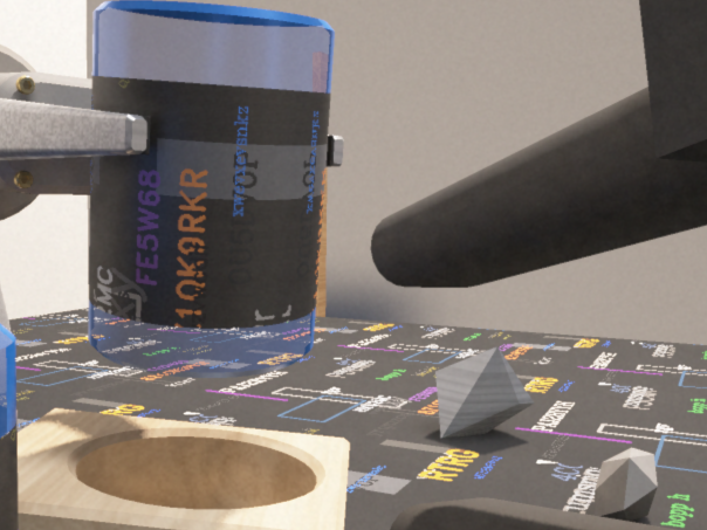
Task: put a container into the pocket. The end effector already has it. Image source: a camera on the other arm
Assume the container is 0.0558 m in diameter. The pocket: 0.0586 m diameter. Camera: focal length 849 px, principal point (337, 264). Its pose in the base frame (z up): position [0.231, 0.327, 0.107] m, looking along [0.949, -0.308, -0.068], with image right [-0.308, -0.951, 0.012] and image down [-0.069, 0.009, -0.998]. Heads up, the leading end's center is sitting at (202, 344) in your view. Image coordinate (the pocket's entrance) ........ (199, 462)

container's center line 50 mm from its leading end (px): (211, 145)
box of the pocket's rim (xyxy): [76, 429, 317, 505]
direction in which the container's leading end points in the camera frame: [-0.07, 0.98, 0.19]
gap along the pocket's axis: 28.3 mm
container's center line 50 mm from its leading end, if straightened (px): (219, 146)
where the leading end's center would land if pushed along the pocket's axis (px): (193, 453)
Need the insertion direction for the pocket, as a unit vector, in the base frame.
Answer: [0.03, 0.08, -1.00]
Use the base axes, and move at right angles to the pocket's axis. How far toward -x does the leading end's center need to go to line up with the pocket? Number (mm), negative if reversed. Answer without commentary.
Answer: +7.6
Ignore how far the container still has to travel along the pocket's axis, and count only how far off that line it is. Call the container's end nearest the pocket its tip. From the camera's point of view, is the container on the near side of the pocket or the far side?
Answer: The far side.
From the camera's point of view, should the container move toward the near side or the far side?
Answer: Toward the near side.
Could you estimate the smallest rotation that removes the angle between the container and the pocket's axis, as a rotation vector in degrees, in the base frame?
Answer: [3, 6, 1]
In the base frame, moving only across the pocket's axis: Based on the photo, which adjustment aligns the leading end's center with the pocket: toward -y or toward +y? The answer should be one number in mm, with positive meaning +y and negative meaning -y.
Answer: -0.4
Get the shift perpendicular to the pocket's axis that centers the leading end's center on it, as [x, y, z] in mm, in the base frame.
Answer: [-7.6, -0.4, -0.2]
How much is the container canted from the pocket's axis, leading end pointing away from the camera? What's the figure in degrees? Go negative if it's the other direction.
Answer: +7
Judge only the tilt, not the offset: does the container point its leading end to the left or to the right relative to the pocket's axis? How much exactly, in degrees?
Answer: right, 2 deg
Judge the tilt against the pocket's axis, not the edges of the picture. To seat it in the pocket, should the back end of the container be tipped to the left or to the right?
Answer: right
